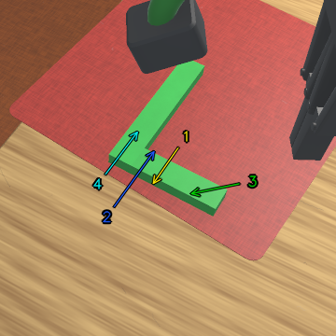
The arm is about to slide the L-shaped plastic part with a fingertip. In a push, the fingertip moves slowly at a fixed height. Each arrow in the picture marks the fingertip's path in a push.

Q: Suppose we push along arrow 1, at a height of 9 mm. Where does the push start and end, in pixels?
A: From (178, 147) to (153, 183)

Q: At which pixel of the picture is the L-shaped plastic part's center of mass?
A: (165, 136)

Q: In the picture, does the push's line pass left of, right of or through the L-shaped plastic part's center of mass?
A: Right of it

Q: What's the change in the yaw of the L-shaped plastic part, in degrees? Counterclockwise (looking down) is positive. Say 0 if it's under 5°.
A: -9
